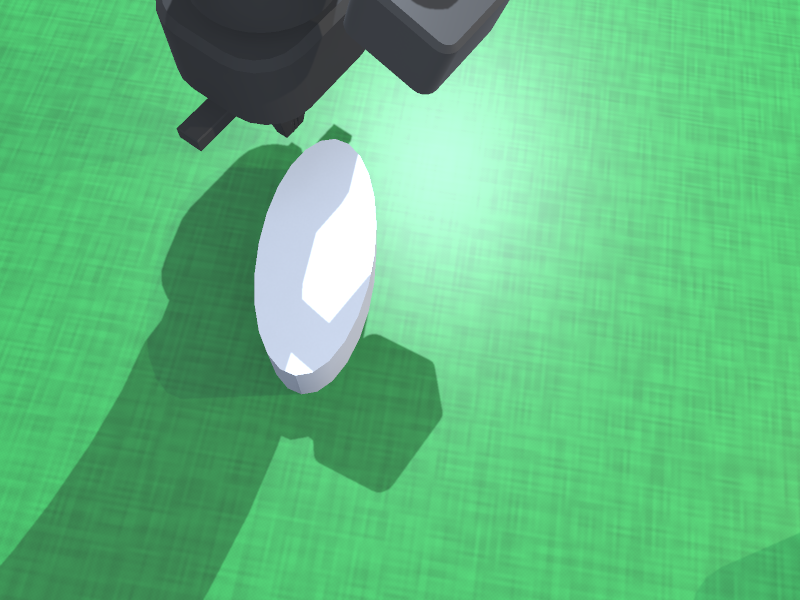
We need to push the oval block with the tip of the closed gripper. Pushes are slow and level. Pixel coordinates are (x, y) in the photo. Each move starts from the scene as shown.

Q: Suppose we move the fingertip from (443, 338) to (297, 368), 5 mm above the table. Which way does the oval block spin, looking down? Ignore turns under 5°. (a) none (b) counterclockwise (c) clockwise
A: c

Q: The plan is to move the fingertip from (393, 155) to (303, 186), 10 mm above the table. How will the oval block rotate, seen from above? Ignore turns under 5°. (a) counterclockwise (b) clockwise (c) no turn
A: a

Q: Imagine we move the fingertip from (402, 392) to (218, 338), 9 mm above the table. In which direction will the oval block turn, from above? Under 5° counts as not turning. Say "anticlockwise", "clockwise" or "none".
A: clockwise

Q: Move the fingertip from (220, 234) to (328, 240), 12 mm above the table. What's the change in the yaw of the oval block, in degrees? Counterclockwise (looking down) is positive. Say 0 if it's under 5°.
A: -31

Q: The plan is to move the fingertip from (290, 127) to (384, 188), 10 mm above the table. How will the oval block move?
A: It slides, and turns clockwise by about 30° (seen from above).

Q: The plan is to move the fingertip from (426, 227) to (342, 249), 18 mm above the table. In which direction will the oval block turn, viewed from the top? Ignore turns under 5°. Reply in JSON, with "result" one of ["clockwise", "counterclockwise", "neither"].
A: {"result": "neither"}

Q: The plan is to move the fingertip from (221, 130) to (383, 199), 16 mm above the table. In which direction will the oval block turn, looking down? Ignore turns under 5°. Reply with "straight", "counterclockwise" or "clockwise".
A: clockwise
